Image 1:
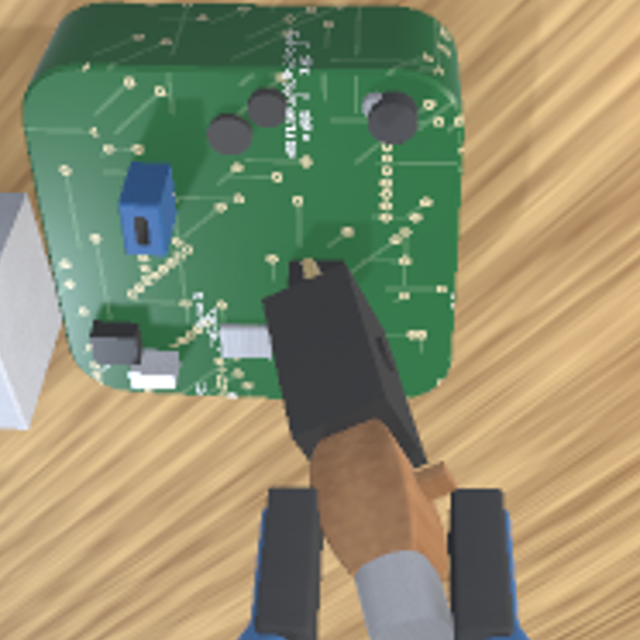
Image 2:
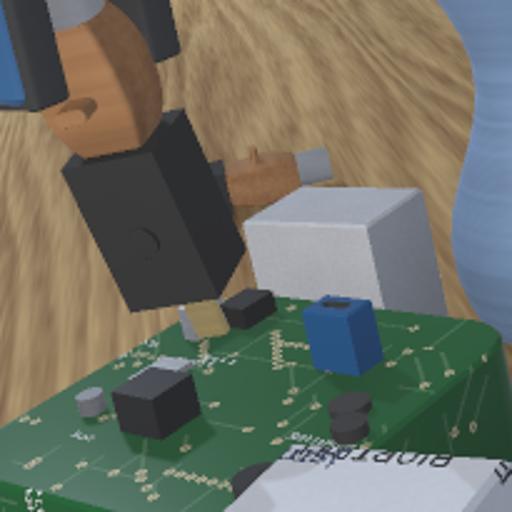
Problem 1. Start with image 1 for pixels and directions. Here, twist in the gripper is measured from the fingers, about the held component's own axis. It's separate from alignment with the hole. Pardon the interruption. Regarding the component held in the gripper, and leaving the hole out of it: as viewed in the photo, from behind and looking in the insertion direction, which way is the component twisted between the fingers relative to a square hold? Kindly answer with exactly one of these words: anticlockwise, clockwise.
anticlockwise
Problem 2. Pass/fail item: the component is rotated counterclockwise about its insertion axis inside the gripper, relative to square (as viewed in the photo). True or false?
True
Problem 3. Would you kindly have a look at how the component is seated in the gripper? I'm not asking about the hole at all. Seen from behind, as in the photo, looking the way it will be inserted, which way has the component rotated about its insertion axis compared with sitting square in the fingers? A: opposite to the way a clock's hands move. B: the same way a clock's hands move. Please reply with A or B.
A
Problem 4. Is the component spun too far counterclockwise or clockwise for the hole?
Counterclockwise
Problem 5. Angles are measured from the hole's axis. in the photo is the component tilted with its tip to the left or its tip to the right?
left
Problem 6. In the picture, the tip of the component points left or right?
left
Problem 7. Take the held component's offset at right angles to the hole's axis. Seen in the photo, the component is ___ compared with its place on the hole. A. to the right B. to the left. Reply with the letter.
A
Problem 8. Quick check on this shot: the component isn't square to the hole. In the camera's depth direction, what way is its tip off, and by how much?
Away from the camera, 3.0°
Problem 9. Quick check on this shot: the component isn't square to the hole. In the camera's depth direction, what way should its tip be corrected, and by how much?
Toward the camera, 3.0°
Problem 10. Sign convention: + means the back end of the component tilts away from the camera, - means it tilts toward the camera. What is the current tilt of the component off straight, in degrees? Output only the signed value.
-3.0
